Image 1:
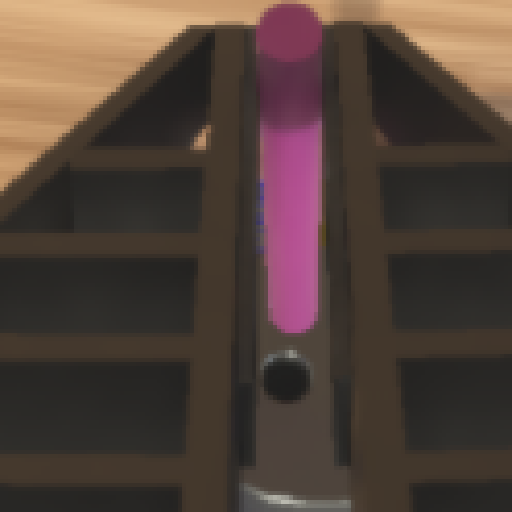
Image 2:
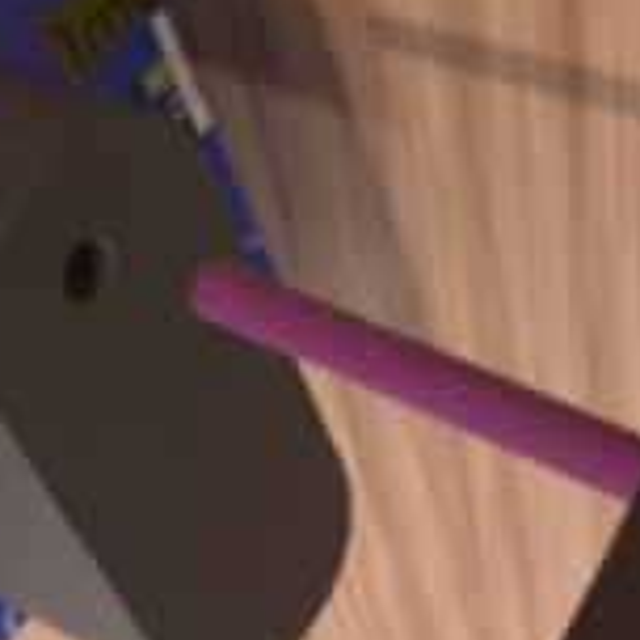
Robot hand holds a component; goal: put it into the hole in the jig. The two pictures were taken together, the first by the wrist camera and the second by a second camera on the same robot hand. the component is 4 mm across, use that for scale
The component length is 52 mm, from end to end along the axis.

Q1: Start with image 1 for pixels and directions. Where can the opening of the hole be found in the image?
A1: (286, 377)

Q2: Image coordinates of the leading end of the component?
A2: (293, 310)

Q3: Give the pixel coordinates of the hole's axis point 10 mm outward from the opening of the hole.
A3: (292, 337)

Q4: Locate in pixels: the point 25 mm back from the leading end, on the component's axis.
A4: (291, 200)

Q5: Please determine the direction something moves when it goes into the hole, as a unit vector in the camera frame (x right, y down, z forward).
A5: [-0.06, 0.56, 0.83]

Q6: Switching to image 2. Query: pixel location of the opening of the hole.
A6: (88, 270)

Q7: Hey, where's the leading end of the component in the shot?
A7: (213, 287)

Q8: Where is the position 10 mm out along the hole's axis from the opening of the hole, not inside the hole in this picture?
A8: (190, 313)

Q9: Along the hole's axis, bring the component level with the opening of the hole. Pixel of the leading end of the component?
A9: (111, 246)

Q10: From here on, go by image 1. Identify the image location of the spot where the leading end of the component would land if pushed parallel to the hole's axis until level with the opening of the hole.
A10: (286, 351)

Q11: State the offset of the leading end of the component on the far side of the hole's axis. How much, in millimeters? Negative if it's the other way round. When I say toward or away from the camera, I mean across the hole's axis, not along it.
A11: 2.5

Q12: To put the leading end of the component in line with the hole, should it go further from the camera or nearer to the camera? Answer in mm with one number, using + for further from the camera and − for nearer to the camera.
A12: -2.5

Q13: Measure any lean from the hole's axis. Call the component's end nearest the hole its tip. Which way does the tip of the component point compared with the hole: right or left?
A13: Right

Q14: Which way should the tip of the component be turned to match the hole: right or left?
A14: Left

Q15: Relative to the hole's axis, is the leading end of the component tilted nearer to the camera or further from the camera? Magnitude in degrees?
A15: 3.4° further

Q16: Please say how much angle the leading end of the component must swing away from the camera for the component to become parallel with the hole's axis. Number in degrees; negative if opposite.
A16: -3.4
